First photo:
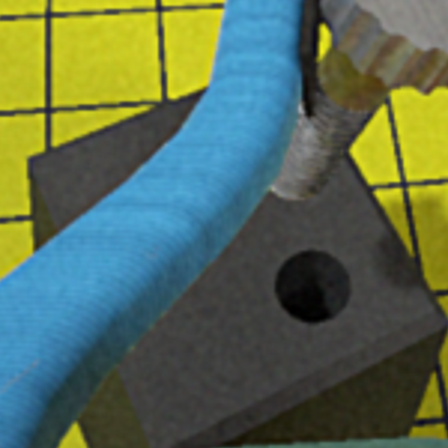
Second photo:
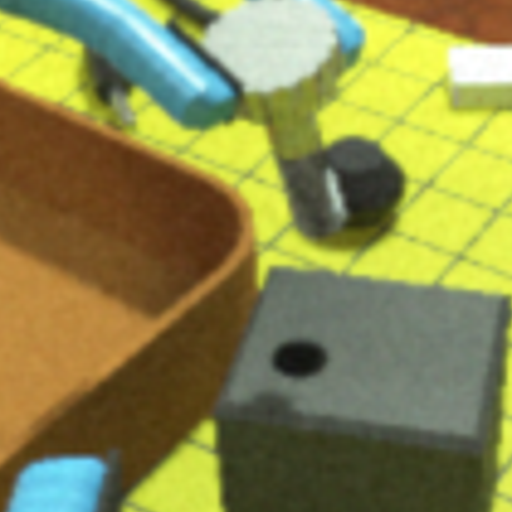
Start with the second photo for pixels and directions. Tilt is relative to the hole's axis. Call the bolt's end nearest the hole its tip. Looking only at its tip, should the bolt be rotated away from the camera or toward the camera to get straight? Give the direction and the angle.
Toward the camera, 11°

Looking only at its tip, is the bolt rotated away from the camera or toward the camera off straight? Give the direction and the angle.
Away from the camera, 11°

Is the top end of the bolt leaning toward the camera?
Yes

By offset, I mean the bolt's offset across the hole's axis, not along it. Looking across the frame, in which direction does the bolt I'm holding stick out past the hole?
To the right.

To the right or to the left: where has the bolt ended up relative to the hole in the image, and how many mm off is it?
To the right, 4 mm

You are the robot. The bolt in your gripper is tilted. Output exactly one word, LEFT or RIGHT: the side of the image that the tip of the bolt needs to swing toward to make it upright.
LEFT

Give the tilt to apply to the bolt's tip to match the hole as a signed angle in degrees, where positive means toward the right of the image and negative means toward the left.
-10°

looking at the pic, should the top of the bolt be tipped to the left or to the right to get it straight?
right

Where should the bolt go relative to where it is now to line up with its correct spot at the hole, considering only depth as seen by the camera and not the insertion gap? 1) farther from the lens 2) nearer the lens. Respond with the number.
2
